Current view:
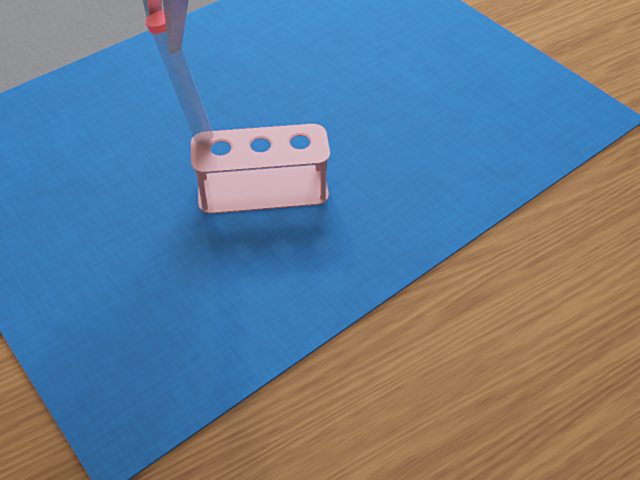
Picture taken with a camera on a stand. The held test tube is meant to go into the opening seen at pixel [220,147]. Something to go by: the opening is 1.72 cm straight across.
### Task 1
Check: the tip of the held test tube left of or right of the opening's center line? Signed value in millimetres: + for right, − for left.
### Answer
-12
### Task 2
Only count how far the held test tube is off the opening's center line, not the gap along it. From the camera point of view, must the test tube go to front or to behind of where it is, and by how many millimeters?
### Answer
To front, 9 mm
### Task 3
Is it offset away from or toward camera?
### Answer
Away
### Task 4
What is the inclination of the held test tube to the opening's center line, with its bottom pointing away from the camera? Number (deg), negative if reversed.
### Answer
-5
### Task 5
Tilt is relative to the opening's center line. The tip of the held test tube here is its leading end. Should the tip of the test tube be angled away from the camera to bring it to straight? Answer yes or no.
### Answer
yes
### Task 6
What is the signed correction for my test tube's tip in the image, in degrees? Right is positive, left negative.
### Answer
-10°
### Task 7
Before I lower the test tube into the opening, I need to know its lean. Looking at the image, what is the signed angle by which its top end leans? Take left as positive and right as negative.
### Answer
10°
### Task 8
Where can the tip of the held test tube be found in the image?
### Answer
(204, 138)
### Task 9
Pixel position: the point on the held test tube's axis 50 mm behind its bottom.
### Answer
(185, 89)
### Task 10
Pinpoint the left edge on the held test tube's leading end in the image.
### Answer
(195, 140)
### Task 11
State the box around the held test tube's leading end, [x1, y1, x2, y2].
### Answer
[195, 132, 213, 144]
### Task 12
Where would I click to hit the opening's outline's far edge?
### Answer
(219, 140)
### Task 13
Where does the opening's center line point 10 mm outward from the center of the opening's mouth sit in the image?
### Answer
(219, 138)
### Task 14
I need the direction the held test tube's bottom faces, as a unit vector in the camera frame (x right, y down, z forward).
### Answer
[0.17, 0.65, 0.74]
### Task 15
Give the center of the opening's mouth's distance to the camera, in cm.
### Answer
60.5 cm
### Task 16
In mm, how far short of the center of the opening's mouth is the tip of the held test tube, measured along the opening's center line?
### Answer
4 mm
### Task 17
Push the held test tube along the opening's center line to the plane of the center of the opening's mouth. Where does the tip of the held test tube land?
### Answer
(204, 141)
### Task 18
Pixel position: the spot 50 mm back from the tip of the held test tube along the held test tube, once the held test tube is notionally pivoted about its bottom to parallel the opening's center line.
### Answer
(196, 90)
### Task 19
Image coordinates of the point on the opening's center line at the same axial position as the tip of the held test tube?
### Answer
(220, 144)
